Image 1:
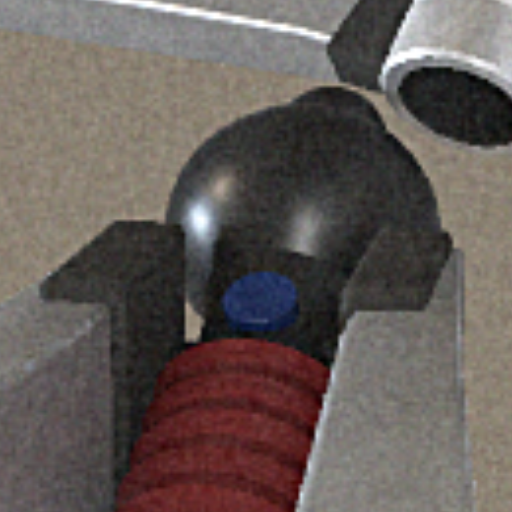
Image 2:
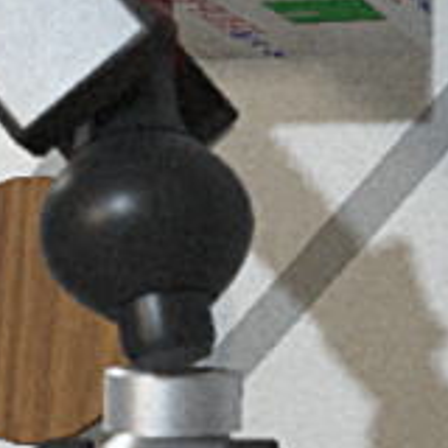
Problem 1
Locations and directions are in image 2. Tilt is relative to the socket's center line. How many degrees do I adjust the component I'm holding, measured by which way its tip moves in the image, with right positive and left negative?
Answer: -12°
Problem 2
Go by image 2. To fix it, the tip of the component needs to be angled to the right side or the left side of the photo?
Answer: It needs to be angled to the left side.
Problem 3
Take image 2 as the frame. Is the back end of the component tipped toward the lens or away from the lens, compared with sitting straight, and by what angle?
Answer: Away from the lens, 18°
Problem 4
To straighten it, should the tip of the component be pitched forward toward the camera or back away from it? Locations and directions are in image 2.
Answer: The tip should be pitched back away from the camera.
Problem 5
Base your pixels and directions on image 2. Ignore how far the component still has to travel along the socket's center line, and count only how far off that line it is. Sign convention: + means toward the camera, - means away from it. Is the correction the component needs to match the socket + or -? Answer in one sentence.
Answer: The correction is -.
